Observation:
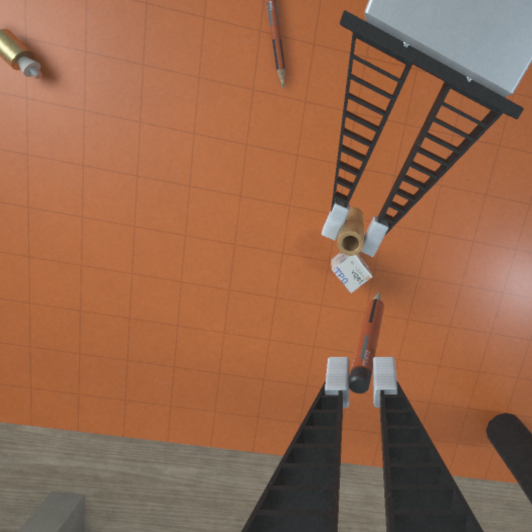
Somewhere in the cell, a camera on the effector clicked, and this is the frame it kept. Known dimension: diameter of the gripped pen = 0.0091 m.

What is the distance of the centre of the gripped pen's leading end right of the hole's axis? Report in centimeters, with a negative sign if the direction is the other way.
1.72

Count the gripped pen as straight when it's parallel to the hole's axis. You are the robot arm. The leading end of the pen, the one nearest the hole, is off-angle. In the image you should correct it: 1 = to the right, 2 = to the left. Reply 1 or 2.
2

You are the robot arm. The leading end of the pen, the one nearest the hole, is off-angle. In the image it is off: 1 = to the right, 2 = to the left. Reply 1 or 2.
1

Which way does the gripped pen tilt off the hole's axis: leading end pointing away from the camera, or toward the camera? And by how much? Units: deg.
away, 3.3 deg

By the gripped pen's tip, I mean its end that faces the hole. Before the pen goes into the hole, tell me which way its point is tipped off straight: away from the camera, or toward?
Away

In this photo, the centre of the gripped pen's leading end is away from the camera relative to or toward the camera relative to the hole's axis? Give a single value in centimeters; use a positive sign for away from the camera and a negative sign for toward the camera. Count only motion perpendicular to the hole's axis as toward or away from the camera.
2.58

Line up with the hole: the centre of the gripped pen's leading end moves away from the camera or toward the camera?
toward
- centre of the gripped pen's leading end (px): [379, 292]
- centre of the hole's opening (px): [350, 243]
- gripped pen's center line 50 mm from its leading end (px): [368, 338]
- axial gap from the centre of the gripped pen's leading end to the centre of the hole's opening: 1.19 cm
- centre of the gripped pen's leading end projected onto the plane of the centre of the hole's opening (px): [378, 283]
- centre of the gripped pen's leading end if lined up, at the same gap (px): [349, 252]
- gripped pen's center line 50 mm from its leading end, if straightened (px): [381, 344]
